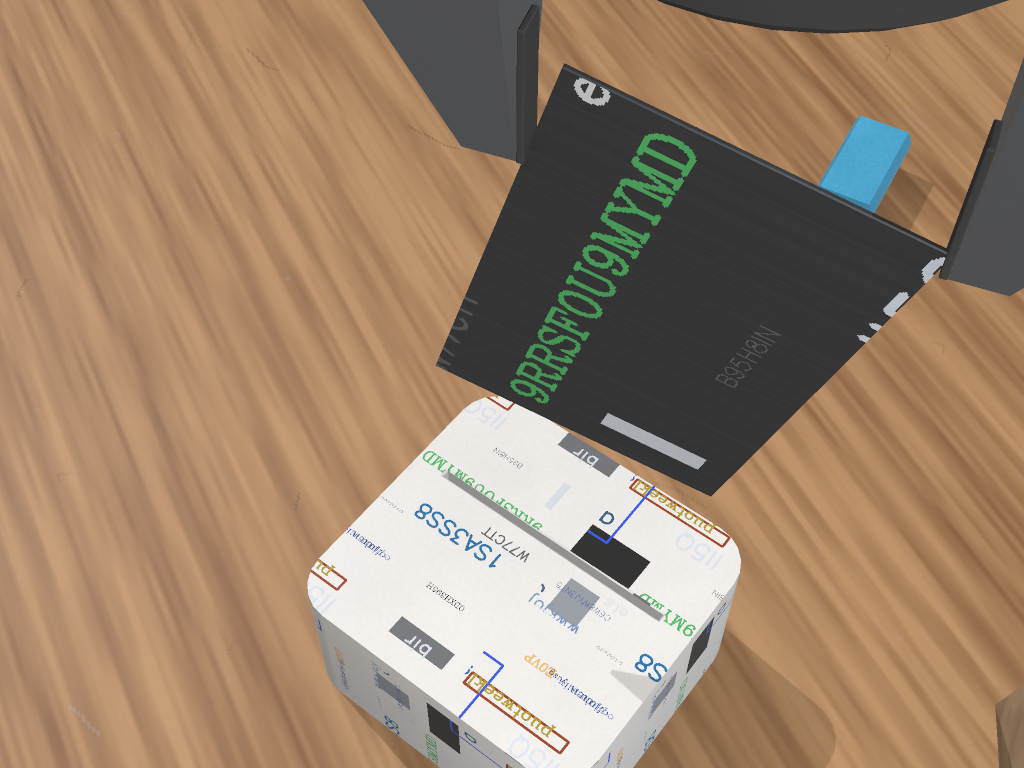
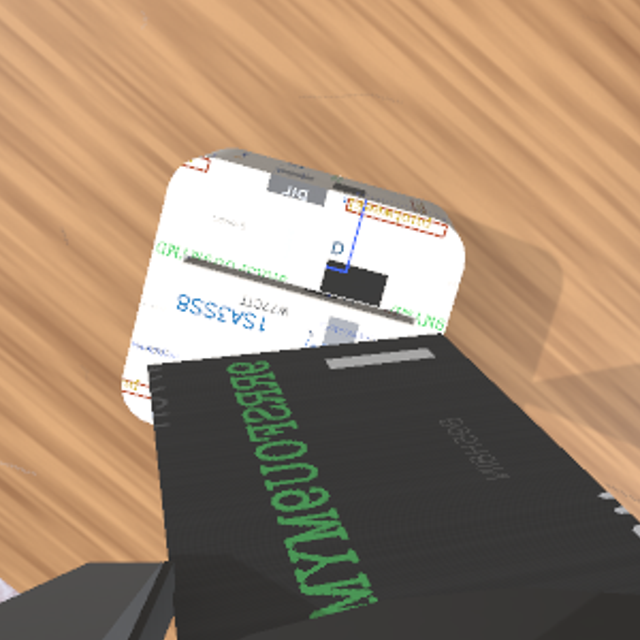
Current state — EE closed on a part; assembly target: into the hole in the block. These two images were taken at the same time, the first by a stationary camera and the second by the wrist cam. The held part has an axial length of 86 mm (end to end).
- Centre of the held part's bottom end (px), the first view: (574,429)
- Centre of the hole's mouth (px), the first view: (549,542)
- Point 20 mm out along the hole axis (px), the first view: (552,490)
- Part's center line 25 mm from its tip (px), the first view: (615,369)
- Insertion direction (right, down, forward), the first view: [0.00, 0.59, 0.81]
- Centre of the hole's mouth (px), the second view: (299,290)
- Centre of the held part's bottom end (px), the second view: (300,350)
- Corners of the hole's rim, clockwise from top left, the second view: (187,255), (412,317), (410,324), (185,262)
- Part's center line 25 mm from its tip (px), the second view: (331,405)
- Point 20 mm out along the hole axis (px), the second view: (290,310)
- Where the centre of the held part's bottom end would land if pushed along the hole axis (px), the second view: (317,296)
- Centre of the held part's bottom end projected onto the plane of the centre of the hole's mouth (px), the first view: (566,554)
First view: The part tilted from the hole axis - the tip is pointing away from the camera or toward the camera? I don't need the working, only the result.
Away
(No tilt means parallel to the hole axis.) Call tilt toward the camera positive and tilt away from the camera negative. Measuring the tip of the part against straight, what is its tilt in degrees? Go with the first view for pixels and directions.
-10°
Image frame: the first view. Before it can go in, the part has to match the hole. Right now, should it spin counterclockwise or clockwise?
clockwise
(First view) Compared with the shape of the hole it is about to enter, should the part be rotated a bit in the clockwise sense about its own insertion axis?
Yes
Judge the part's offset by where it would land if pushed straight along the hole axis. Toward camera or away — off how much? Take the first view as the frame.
2.6 mm toward the camera.
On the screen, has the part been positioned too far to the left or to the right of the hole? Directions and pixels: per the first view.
It has been positioned too far to the right.
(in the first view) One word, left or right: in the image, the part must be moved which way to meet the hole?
left
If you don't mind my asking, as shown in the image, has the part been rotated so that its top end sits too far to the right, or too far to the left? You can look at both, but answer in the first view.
Its top end sits 14° too far to the right.
